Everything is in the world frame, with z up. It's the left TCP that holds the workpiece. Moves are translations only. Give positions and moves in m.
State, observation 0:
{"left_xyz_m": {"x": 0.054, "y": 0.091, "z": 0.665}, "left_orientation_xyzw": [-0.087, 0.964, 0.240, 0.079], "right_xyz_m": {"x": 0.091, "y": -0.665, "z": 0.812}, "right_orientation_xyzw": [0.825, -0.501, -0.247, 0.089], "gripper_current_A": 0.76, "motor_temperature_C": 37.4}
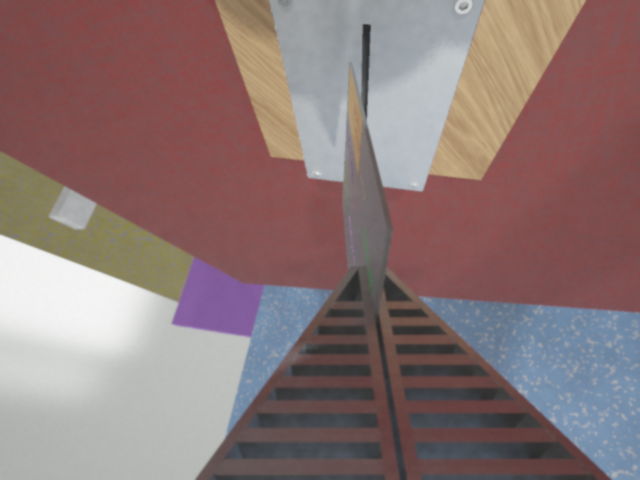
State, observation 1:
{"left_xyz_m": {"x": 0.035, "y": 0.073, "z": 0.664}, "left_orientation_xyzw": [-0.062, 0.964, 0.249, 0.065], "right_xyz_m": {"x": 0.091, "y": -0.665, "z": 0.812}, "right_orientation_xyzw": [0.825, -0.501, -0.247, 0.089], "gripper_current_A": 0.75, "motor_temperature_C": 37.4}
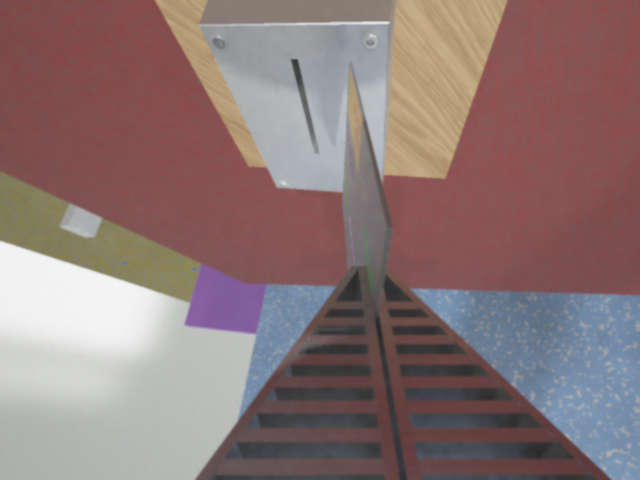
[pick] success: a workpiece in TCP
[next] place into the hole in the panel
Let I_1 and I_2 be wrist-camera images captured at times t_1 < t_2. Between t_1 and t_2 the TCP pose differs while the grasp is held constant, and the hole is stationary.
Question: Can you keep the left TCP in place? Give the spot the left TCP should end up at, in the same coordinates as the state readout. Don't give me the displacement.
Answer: {"x": 0.035, "y": 0.073, "z": 0.664}
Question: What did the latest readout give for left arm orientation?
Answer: [-0.062, 0.964, 0.249, 0.065]
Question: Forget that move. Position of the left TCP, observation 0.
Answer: {"x": 0.054, "y": 0.091, "z": 0.665}
